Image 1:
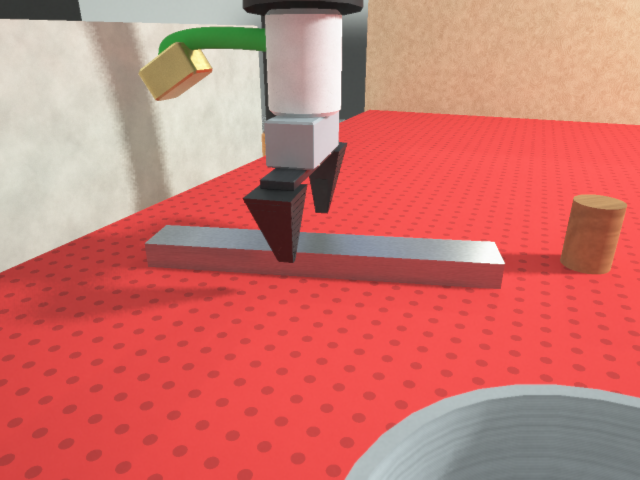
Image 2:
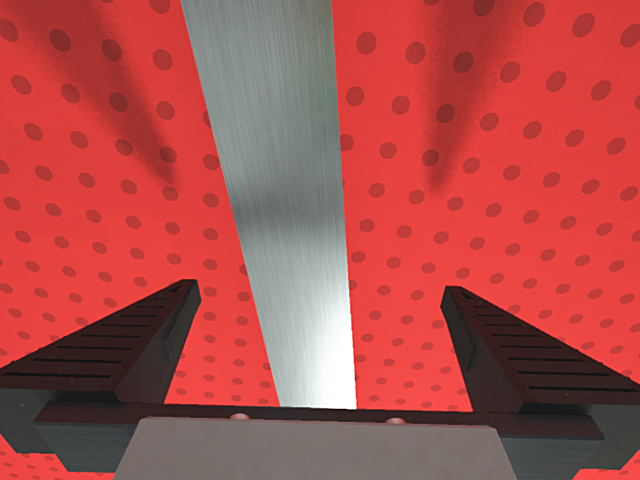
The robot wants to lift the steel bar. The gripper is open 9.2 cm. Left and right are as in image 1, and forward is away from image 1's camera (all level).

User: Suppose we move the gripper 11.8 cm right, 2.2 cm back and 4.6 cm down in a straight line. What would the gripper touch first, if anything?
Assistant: The table
